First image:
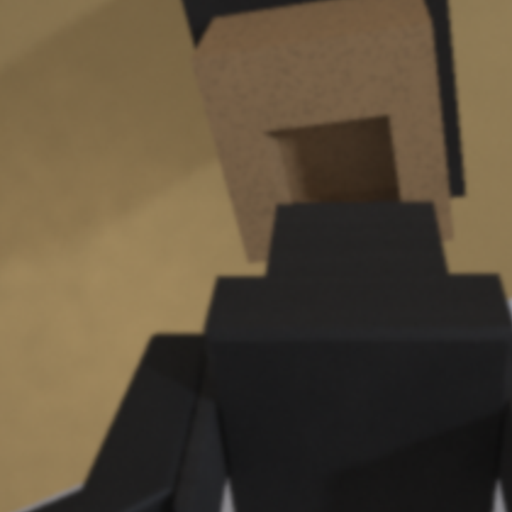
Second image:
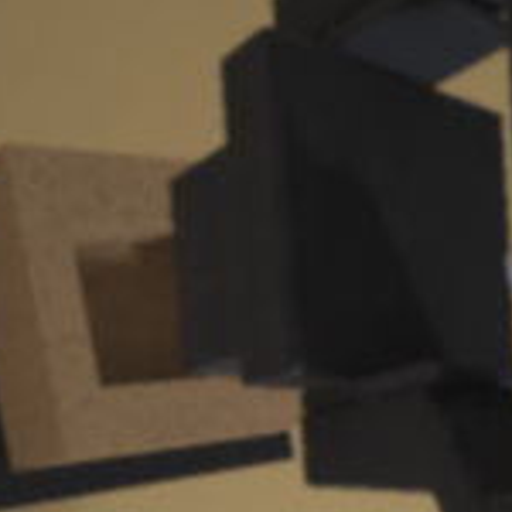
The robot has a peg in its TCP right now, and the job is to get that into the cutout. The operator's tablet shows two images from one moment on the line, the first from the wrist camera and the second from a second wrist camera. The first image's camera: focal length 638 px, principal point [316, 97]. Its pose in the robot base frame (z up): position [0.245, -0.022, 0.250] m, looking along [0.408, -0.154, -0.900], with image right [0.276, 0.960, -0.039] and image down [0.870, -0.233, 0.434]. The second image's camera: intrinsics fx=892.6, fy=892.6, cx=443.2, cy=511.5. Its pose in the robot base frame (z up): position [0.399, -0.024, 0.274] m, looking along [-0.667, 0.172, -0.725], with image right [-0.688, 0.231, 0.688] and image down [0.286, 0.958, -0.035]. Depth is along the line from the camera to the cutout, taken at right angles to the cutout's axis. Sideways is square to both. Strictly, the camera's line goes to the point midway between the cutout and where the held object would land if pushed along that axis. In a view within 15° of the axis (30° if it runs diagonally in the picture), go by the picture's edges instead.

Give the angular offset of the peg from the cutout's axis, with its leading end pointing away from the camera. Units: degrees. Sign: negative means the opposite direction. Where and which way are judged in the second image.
0
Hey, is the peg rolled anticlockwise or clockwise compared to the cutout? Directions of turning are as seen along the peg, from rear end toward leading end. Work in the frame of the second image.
clockwise
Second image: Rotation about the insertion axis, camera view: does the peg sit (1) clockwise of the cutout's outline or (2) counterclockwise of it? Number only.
1
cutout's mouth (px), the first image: [335, 177]
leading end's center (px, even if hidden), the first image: [355, 259]
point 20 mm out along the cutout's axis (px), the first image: [334, 233]
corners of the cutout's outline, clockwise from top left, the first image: [262, 131], [388, 114], [404, 219], [287, 233]
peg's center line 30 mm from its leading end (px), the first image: [359, 402]
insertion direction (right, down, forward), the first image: [0.04, -0.43, 0.90]
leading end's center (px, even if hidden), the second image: [254, 290]
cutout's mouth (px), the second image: [161, 301]
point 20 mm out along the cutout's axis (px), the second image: [220, 275]
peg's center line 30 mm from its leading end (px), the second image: [382, 238]
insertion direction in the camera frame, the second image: [-0.69, 0.04, 0.73]
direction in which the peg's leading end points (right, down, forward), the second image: [-0.69, 0.04, 0.73]
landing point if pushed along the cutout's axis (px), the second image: [166, 325]
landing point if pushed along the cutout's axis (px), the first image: [353, 174]
